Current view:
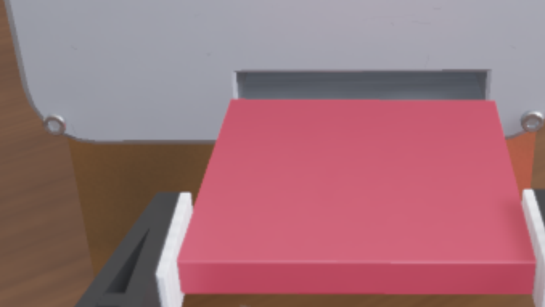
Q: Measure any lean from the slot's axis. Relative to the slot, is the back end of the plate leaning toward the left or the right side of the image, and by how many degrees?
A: Toward the left side, 2 degrees

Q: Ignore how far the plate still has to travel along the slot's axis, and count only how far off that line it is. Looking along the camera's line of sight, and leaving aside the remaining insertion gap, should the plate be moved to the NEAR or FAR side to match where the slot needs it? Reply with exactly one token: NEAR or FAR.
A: FAR

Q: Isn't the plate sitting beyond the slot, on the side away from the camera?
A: No

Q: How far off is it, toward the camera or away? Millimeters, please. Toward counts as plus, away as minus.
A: +1.9 mm
